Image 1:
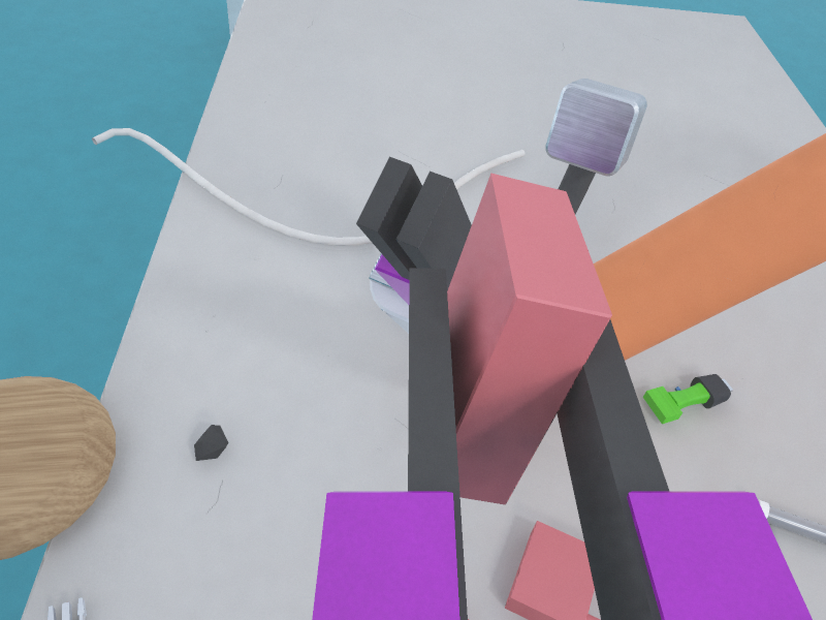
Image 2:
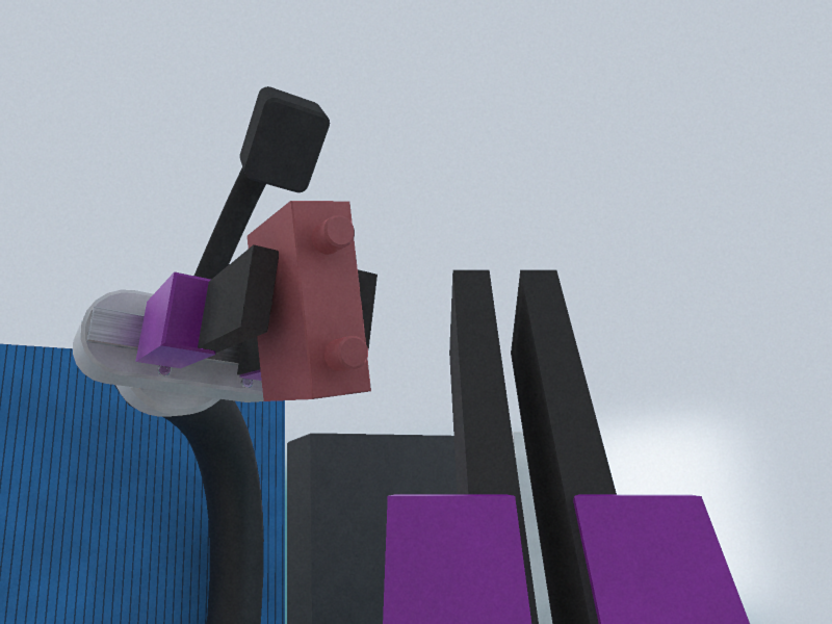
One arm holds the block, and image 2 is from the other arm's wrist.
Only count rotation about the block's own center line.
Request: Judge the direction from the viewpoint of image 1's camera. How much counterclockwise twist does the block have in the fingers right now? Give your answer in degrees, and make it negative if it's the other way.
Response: -15

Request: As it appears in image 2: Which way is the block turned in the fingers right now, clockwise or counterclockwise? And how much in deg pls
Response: counterclockwise, 15°
